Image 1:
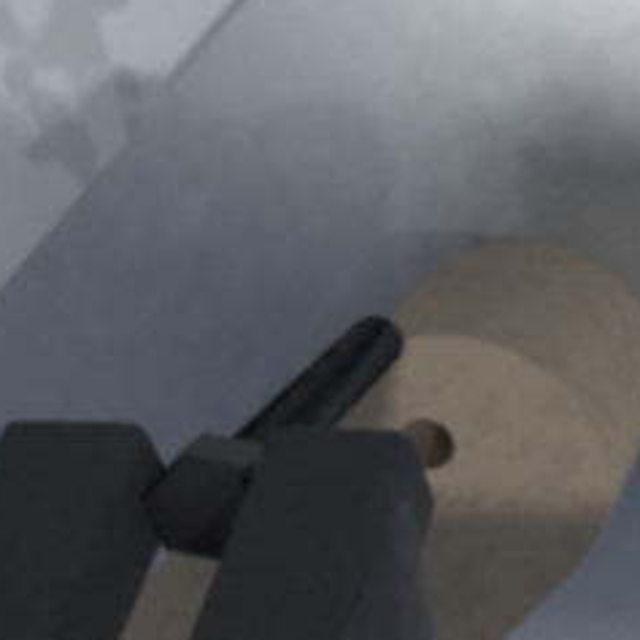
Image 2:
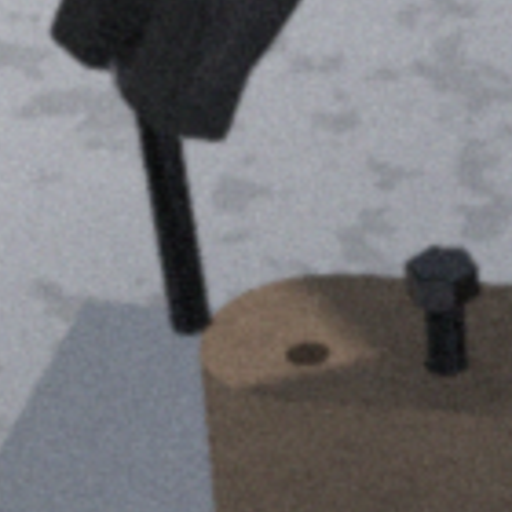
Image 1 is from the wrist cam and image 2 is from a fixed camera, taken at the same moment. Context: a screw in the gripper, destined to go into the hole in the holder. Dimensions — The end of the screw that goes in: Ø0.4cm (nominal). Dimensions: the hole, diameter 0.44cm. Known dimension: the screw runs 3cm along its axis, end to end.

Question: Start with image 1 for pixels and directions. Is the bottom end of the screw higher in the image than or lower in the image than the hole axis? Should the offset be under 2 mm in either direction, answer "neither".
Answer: higher
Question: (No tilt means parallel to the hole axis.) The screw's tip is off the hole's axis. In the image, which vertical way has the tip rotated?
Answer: Down
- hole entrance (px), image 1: (426, 444)
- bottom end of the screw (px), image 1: (377, 340)
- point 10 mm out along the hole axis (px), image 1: (382, 504)
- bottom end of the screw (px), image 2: (191, 325)
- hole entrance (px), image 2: (307, 354)
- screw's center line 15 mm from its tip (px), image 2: (168, 188)
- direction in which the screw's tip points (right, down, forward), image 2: [0.06, 0.87, 0.49]
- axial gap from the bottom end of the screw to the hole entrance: 0.0075 m
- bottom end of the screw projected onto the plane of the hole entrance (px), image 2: (198, 393)
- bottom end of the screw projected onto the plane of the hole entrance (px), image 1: (411, 302)
